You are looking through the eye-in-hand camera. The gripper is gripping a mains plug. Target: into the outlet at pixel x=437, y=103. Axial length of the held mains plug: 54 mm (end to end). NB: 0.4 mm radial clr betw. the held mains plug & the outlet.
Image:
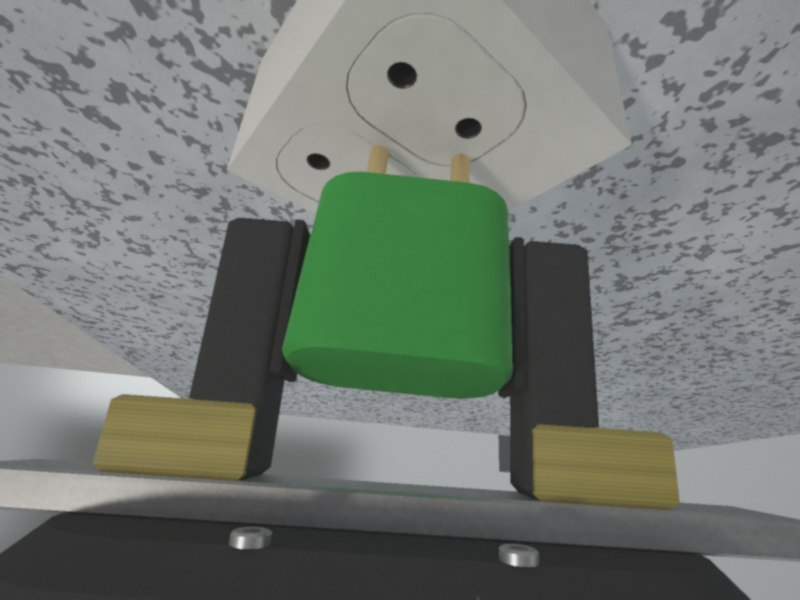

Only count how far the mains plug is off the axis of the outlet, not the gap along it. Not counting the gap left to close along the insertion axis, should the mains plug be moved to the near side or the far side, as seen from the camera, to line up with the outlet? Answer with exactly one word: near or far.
near
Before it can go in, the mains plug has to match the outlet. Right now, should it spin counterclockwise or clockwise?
clockwise
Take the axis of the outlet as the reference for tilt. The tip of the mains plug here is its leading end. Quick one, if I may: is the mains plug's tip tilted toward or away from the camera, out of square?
Away
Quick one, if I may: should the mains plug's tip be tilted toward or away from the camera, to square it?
Toward
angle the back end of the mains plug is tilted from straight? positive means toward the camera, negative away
+3°
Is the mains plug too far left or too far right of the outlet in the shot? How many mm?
Left, 3 mm
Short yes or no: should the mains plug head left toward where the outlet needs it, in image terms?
No
